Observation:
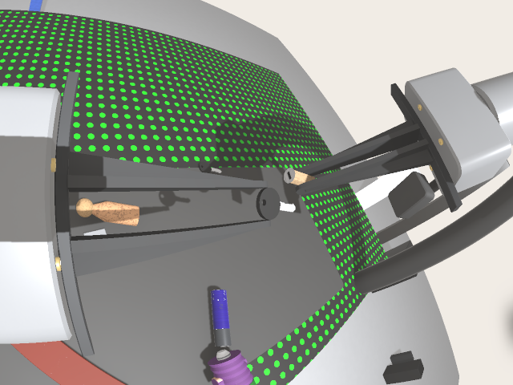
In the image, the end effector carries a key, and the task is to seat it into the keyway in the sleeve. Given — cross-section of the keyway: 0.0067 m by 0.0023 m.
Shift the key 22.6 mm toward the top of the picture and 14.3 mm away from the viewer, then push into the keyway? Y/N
No. Swing the key's rear end 8° away from the viewer, pivoting on its leading end. Roll it 26° anticlockwise, as seen from its rear end. Then make that move, and push it straight in.

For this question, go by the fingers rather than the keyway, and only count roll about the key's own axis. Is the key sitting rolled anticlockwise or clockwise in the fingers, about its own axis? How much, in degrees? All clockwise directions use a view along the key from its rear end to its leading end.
Can't tell exactly from this view: somewhere between 27° clockwise and 15° anticlockwise. A closer look or another angle would help.

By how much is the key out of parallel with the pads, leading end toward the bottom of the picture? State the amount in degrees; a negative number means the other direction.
+10
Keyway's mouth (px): [289, 175]
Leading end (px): [294, 208]
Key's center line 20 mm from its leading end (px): [277, 205]
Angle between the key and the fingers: 11°
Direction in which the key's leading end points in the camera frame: [0.69, 0.18, 0.70]
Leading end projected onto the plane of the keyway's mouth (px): [295, 208]
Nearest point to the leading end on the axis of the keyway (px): [288, 175]
